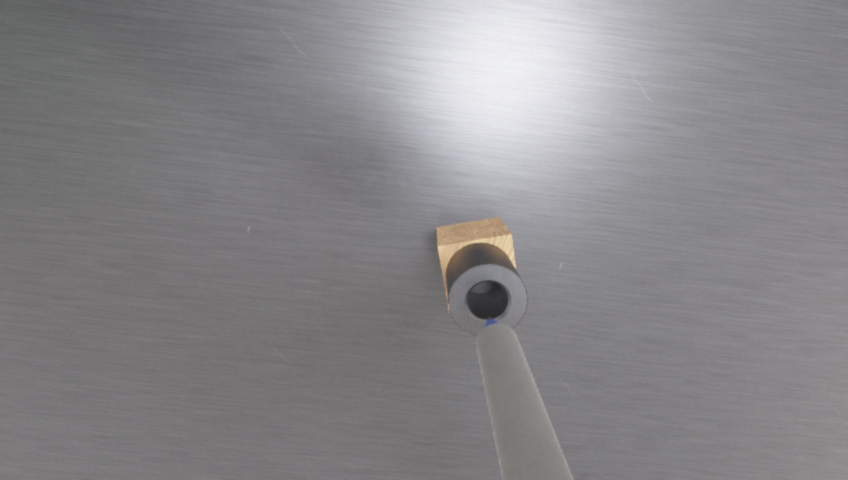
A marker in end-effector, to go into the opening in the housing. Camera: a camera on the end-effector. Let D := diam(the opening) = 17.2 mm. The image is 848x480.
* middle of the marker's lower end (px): (489, 318)
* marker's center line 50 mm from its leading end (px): (513, 399)
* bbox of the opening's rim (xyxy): [467, 282, 508, 320]
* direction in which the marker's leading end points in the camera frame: [0.00, -0.27, 0.96]
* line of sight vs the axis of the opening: 26°
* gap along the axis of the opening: 7.2 mm
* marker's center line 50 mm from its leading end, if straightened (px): (513, 399)
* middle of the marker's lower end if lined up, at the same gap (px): (490, 309)
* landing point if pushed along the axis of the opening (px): (487, 310)
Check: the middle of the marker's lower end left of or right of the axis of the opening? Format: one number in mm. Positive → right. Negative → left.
-1.4
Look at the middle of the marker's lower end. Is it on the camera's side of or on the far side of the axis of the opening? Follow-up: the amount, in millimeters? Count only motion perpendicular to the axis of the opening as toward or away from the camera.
far side, 3.7 mm
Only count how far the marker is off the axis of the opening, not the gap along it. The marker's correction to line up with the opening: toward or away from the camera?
Toward
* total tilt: 0°
